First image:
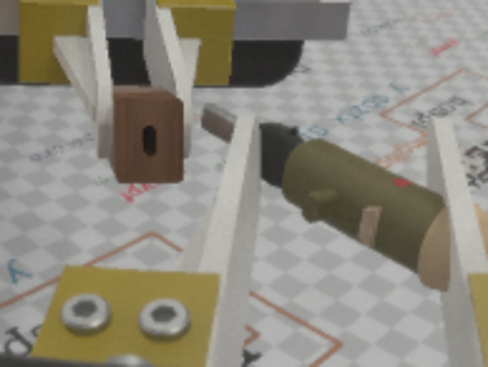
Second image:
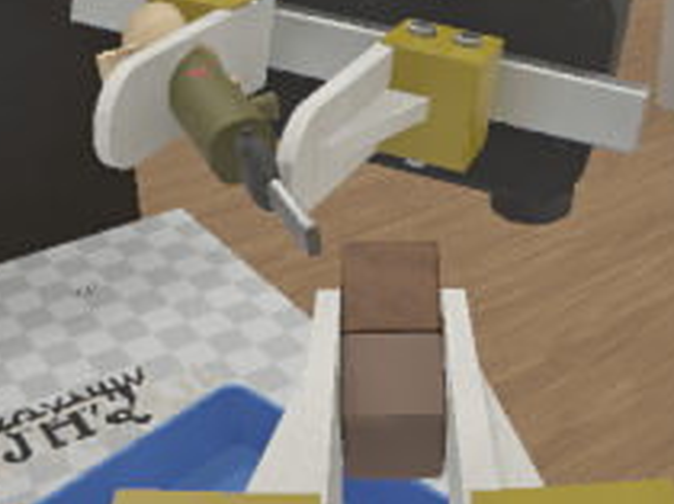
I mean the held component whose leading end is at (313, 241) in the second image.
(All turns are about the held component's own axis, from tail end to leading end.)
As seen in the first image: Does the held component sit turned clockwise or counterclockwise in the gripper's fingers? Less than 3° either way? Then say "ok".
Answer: Clockwise
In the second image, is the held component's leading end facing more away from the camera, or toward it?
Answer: Toward
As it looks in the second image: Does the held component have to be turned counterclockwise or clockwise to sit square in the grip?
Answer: Clockwise
